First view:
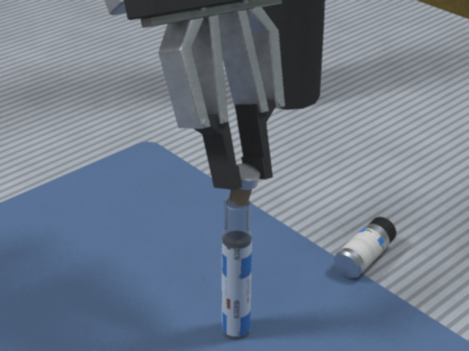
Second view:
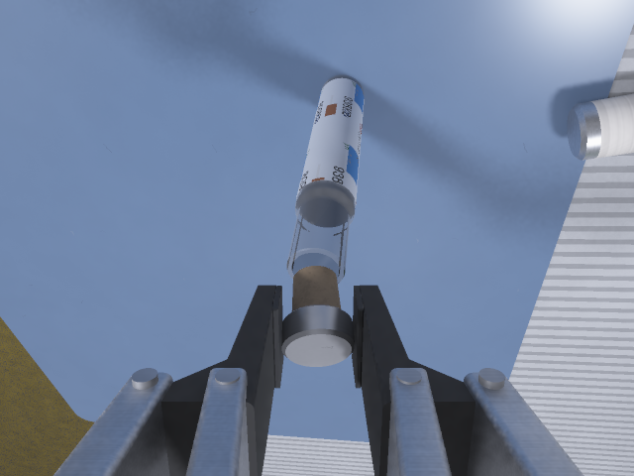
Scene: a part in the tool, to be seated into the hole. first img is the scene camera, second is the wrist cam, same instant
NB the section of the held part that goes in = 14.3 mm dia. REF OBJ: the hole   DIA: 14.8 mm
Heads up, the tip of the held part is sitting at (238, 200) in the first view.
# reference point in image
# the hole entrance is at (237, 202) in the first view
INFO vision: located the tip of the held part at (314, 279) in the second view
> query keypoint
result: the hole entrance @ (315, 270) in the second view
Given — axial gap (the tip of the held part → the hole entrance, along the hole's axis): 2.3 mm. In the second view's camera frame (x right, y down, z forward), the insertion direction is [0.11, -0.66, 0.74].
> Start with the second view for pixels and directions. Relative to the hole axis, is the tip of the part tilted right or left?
Left
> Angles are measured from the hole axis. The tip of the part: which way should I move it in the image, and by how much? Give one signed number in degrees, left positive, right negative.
-9°
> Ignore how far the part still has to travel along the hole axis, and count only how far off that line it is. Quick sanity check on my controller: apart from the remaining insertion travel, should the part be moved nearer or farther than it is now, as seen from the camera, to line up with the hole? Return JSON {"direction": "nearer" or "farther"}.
{"direction": "nearer"}
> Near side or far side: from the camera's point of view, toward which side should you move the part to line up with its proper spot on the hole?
Near side
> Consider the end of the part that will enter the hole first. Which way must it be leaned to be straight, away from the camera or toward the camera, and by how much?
Away from the camera, 5°
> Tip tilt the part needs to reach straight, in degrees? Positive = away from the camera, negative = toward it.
+5°
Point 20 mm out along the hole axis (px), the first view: (237, 177)
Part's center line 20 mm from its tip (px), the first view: (244, 176)
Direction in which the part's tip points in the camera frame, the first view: [-0.19, 0.82, 0.54]
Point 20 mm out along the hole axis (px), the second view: (307, 321)
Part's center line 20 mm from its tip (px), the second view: (317, 337)
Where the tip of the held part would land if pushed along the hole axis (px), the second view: (315, 273)
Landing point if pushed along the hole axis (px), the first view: (238, 203)
